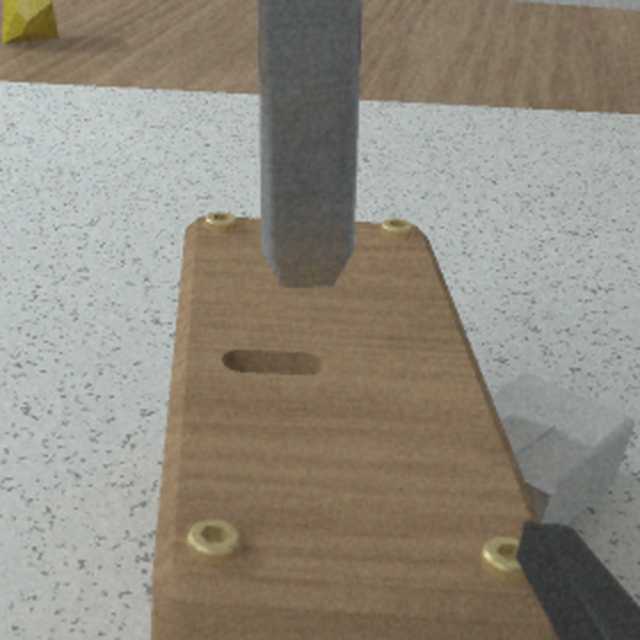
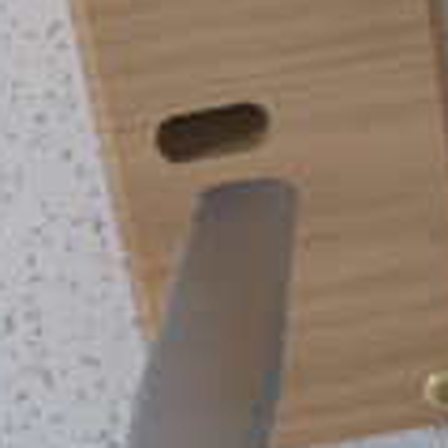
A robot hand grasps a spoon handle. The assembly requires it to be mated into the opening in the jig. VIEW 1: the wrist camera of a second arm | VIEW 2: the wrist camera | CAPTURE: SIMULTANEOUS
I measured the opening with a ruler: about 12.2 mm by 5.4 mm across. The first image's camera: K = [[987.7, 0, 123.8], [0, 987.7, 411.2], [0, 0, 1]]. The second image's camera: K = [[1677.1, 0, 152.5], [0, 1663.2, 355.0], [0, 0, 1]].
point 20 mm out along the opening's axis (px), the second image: (220, 189)
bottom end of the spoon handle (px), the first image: (307, 284)
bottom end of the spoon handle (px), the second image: (249, 188)
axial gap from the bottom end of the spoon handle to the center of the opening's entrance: 12.0 mm
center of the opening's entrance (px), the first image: (273, 362)
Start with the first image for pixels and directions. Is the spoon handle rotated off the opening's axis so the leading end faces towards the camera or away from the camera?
towards
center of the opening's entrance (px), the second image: (213, 133)
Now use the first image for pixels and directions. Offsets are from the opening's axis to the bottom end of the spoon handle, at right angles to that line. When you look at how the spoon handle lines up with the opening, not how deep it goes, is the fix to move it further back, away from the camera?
Yes
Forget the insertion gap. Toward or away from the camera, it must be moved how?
Away from the camera
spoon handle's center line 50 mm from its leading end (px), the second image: (212, 367)
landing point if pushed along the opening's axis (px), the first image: (296, 376)
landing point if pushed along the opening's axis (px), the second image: (243, 155)
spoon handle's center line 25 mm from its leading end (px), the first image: (309, 46)
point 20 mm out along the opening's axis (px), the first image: (289, 204)
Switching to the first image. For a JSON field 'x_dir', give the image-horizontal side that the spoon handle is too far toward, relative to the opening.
right
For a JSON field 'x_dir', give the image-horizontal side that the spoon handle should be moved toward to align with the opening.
left
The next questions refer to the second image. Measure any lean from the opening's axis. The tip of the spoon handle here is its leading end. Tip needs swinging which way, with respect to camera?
Toward the camera.
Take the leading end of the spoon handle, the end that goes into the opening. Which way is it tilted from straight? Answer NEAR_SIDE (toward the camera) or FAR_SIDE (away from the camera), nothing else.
FAR_SIDE
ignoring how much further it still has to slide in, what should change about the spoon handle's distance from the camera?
make it closer
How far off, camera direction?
2.9 mm too far from the camera.
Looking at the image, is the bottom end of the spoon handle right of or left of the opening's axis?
right
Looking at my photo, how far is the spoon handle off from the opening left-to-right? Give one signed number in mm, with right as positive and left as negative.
+2.7 mm
